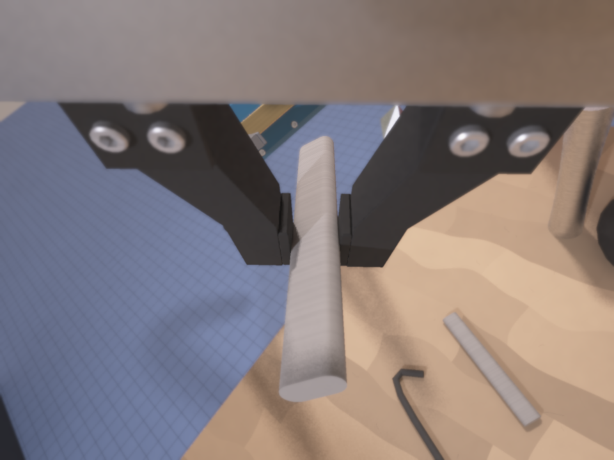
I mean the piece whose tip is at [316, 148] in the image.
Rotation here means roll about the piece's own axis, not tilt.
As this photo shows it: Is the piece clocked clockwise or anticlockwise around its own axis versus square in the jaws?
anticlockwise
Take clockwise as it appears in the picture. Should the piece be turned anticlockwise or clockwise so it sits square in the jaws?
clockwise
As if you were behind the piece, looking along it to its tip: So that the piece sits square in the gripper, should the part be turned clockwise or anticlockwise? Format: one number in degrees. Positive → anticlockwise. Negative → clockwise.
-29.6
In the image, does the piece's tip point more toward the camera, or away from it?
away
